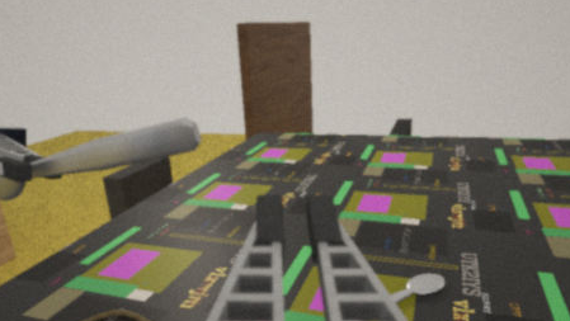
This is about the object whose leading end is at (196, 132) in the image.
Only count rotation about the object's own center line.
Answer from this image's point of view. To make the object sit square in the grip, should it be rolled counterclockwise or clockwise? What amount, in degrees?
clockwise, 15 degrees
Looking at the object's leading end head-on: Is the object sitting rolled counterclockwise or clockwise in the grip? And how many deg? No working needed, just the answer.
counterclockwise, 15 degrees
